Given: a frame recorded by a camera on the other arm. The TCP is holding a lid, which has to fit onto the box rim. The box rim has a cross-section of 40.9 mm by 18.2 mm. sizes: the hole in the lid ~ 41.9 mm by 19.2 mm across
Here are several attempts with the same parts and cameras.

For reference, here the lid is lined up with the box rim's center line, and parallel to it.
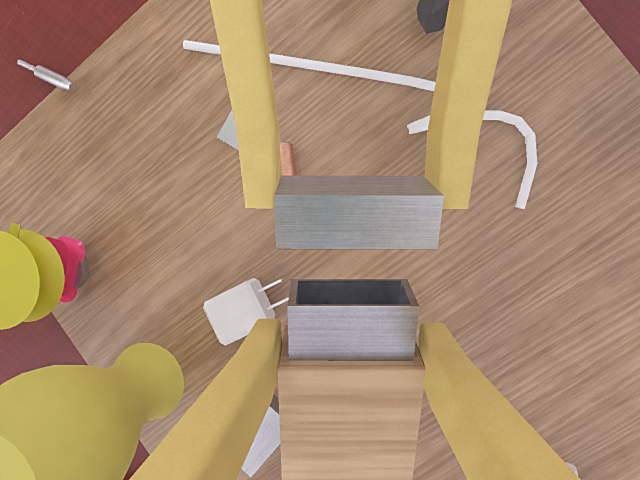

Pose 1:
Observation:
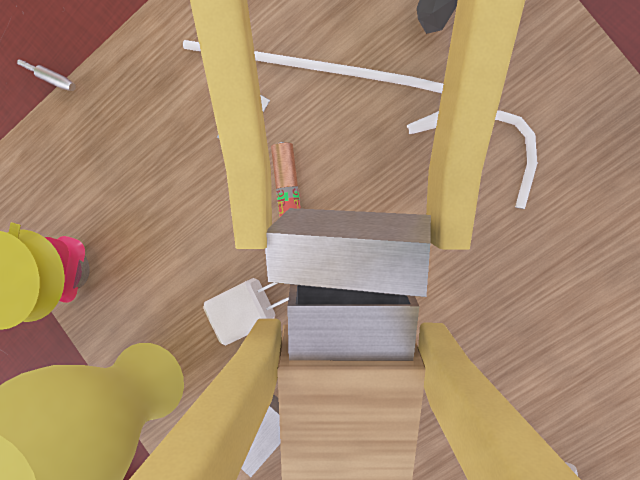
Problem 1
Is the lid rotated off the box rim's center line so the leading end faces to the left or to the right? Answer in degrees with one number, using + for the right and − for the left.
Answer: 2
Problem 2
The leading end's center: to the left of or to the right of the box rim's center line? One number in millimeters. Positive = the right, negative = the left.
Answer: 0
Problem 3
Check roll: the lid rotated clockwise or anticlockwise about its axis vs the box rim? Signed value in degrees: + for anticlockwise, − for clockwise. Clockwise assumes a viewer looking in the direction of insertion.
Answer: -15
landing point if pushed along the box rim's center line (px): [349, 297]
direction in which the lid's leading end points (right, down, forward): [0.03, 0.93, 0.38]
